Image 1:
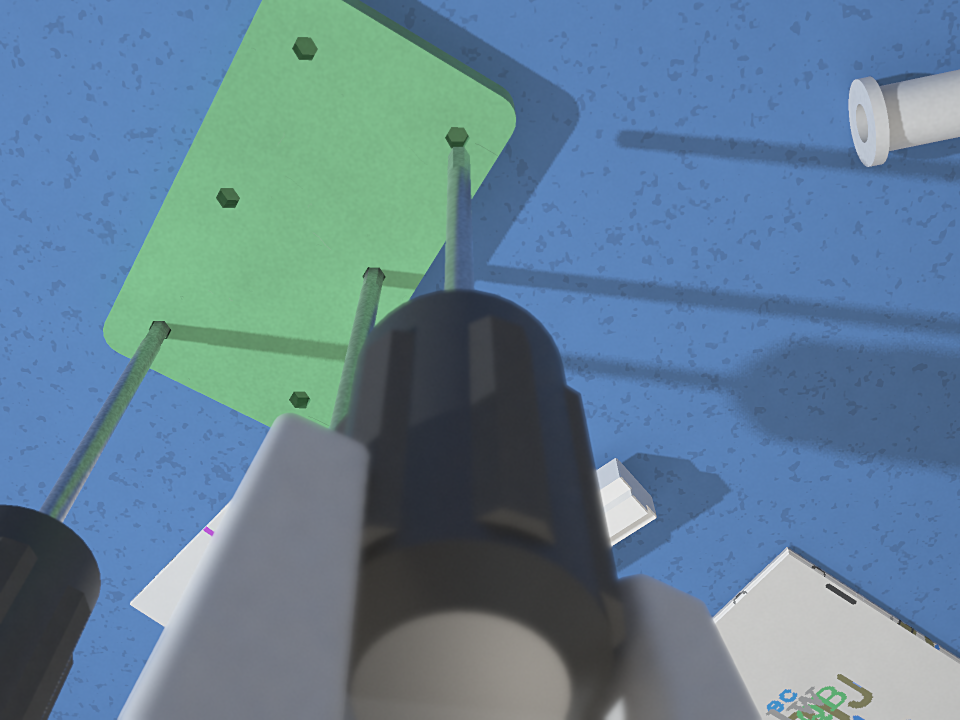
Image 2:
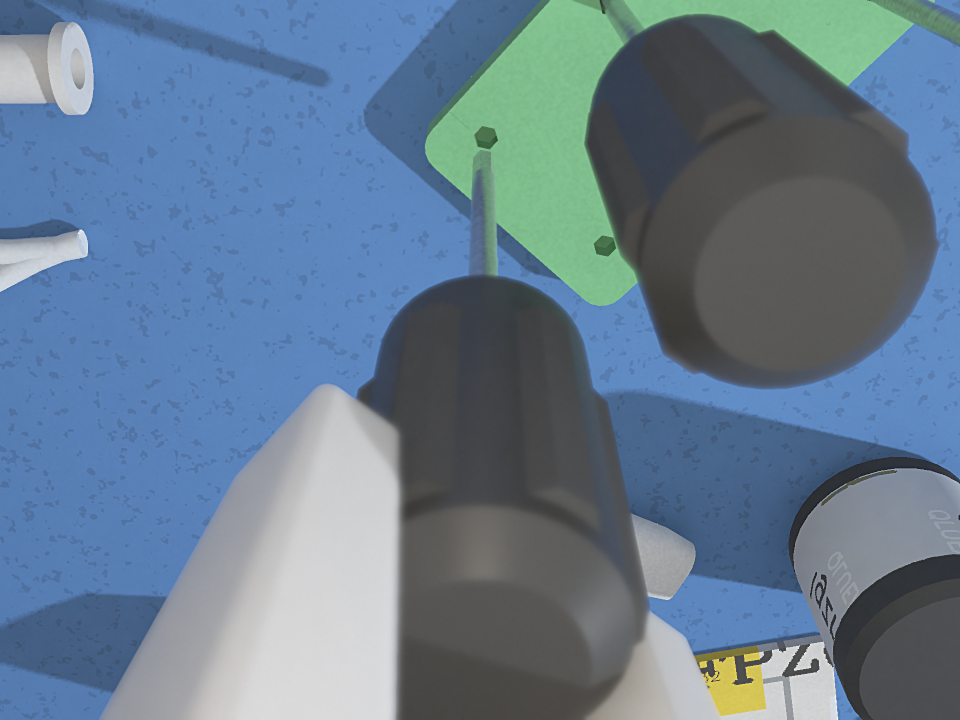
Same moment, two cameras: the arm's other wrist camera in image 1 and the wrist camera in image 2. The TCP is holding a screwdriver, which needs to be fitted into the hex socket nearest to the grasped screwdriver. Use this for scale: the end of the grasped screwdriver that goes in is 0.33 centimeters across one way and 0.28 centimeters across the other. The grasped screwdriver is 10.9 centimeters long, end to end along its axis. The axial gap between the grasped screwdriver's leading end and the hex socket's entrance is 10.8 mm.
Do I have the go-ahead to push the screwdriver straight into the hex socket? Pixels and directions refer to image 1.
Yes. It's lined up and straight, so slide it straight in.
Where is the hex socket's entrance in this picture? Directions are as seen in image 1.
(457, 137)
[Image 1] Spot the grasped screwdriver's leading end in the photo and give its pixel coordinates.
(458, 155)
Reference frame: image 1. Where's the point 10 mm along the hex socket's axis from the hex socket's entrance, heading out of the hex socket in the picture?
(456, 156)
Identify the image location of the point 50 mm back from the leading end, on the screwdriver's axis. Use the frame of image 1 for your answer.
(459, 295)
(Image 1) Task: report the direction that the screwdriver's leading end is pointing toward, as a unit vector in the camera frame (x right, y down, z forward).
[-0.01, -0.47, 0.88]
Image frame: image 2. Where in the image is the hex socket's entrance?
(485, 137)
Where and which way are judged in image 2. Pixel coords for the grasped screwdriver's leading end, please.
(483, 159)
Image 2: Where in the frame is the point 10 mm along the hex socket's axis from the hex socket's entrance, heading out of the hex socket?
(486, 156)
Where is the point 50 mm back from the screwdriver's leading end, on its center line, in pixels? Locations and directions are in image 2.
(482, 289)
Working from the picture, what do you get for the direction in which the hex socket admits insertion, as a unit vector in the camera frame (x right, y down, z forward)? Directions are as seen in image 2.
[0.00, -0.46, 0.89]
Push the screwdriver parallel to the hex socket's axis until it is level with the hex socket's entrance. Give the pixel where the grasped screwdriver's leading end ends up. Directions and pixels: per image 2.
(483, 139)
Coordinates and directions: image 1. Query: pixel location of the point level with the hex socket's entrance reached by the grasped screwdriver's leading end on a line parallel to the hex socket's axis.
(459, 135)
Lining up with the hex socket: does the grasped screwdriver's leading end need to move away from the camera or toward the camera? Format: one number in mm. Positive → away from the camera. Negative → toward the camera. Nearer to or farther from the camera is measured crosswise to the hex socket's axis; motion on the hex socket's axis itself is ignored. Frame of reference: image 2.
-0.3
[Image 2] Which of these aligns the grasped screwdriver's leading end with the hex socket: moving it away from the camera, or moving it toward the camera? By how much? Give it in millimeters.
Toward, 0.3 mm
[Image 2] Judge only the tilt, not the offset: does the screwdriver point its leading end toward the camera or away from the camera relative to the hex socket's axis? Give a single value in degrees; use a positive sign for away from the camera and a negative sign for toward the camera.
+1
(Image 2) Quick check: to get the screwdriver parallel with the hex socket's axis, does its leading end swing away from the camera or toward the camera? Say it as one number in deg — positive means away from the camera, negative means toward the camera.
-1
